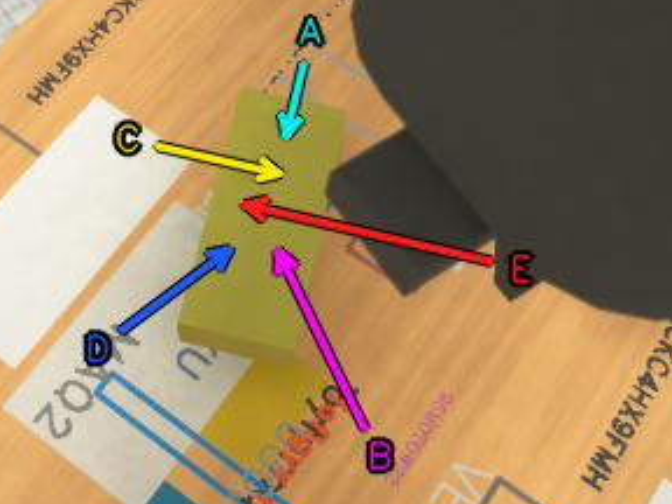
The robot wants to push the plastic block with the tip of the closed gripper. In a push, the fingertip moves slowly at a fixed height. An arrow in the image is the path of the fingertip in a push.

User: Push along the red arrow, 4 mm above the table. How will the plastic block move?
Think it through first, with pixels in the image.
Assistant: The push goes from (490, 261) to (245, 205).
In the image, it goes mostly left.
The center of mass is at (264, 222). Projected to the push's height, it's at (263, 227).
The push's line passes above the center of mass.
Pushing left, above the center of mass, turns it counterclockwise.
Answer: It slides, and turns counterclockwise by about 25° (seen from above).
